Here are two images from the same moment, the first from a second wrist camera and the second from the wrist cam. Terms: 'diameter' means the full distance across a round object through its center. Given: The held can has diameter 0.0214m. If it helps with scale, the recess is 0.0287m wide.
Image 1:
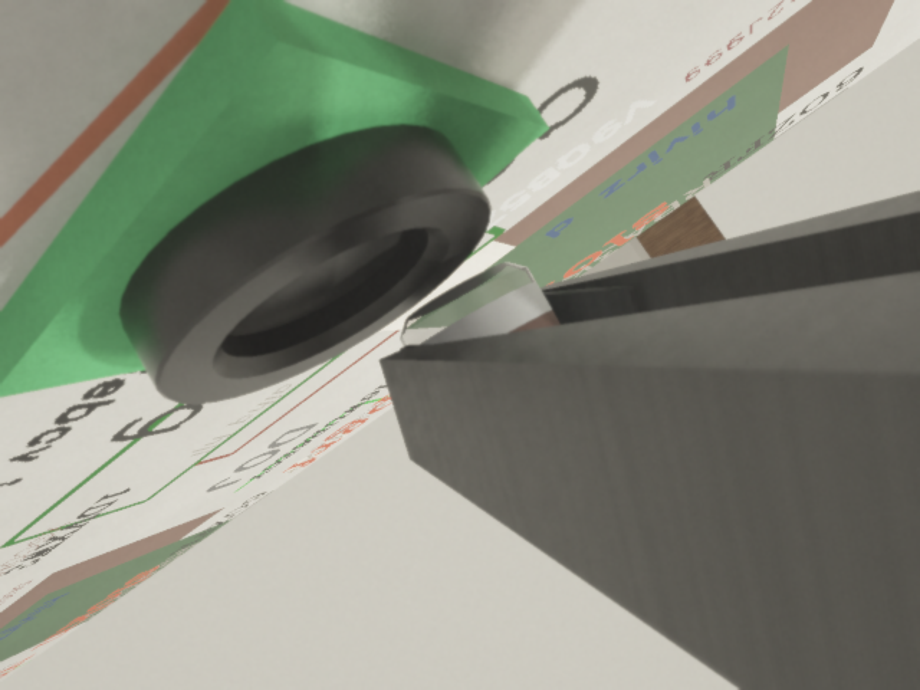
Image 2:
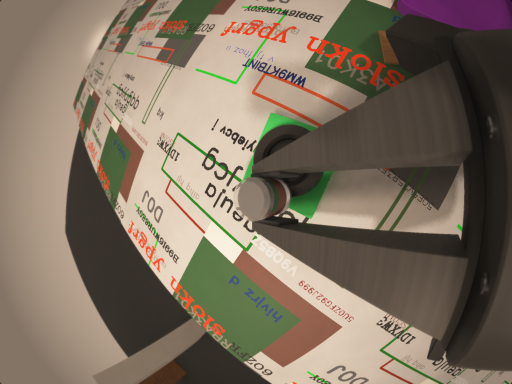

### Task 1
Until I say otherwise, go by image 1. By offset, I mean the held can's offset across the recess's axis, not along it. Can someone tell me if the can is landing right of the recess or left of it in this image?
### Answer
It's landing right of it.

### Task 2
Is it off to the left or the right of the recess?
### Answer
right

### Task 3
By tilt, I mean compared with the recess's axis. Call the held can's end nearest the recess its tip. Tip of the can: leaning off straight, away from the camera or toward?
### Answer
Toward

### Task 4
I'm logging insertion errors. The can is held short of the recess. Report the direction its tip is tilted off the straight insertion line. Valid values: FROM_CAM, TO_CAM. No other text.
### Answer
TO_CAM

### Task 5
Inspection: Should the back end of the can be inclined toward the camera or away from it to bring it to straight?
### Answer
The back end should be inclined 7° toward the camera.

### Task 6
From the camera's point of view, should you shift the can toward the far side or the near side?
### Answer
The near side

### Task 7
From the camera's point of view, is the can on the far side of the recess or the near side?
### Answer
The far side

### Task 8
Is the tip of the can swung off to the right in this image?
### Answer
Yes.

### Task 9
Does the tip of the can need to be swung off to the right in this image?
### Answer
No.
